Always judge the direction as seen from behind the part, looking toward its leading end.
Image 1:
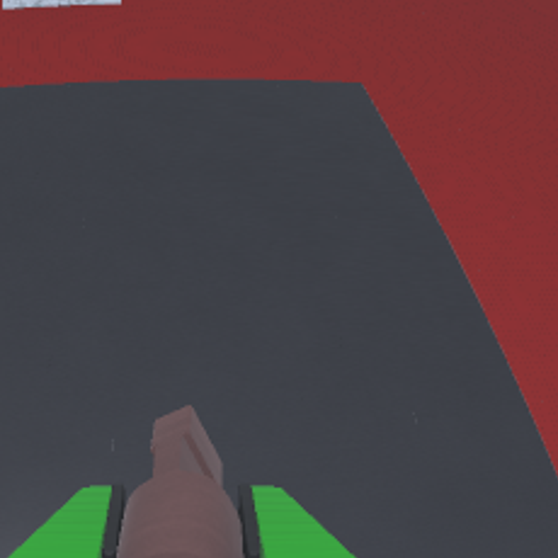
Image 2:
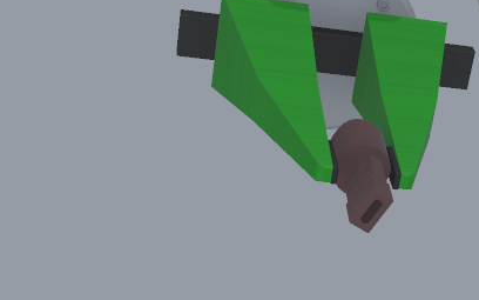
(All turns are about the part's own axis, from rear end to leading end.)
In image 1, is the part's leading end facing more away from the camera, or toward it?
away
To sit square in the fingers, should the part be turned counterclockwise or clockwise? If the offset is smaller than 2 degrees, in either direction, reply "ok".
clockwise
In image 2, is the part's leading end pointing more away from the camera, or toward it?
toward
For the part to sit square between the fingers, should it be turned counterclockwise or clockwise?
clockwise
